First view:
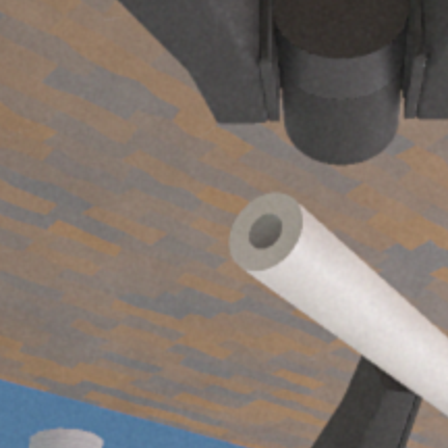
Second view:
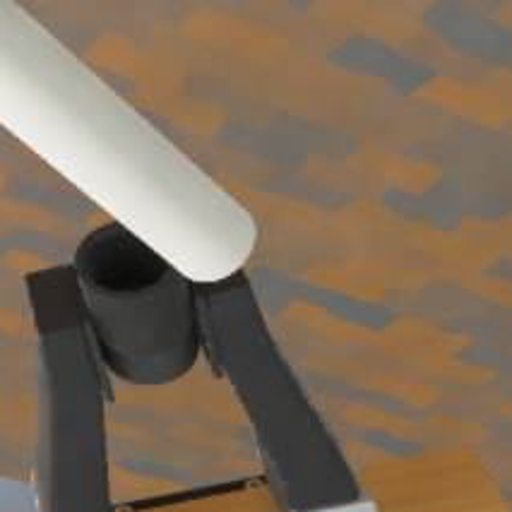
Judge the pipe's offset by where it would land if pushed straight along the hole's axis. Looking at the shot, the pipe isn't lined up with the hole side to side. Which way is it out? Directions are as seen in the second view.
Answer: Right
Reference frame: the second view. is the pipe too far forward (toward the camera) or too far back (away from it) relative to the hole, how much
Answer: too far forward, 13.3 mm
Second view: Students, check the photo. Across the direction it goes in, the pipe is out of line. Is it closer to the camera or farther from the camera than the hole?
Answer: Closer
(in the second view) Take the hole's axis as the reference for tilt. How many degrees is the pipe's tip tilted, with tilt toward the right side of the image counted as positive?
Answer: 26°
